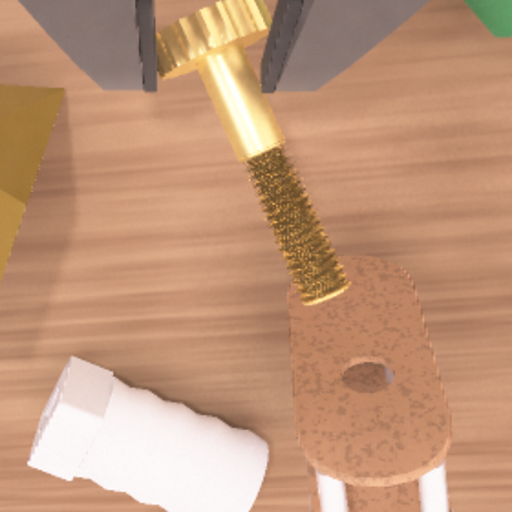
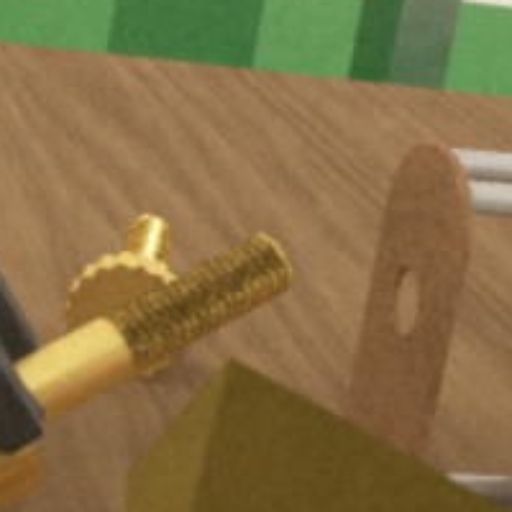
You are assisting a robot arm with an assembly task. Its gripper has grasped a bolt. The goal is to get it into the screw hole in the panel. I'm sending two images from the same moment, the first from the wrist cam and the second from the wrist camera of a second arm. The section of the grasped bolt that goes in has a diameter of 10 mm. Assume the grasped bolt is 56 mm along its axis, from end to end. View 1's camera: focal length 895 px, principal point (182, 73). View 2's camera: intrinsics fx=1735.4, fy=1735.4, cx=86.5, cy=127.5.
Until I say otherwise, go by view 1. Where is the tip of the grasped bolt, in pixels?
(326, 295)
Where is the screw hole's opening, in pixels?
(367, 374)
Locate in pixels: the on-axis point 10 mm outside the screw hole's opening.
(362, 334)
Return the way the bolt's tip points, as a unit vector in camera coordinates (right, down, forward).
[0.40, 0.91, -0.10]
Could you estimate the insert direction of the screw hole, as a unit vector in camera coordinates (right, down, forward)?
[0.17, 0.91, 0.37]
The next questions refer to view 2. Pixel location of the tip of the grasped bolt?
(273, 261)
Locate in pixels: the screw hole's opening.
(403, 301)
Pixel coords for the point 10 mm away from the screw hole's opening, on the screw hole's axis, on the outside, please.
(344, 297)
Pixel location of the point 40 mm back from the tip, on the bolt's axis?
(51, 382)
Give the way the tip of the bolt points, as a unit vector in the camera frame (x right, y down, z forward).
[0.83, -0.40, 0.37]
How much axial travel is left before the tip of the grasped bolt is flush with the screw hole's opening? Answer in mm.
25.4 mm
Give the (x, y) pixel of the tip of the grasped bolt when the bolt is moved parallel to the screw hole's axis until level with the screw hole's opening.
(426, 272)
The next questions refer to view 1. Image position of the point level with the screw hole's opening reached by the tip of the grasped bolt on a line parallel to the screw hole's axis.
(340, 402)
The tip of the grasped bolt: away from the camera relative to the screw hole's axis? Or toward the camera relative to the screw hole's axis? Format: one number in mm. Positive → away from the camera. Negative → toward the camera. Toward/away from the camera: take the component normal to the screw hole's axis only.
-7.2
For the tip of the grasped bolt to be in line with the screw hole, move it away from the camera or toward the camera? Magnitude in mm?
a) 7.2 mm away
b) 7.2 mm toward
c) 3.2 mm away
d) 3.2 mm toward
a
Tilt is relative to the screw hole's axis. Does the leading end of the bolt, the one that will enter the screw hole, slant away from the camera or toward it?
toward
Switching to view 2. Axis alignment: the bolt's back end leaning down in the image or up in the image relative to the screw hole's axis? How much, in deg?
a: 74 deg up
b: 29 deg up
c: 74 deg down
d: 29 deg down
d
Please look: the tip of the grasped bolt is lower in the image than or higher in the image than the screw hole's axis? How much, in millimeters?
Higher, 4.7 mm
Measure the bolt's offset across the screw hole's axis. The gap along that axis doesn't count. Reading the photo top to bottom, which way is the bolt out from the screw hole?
Toward the top
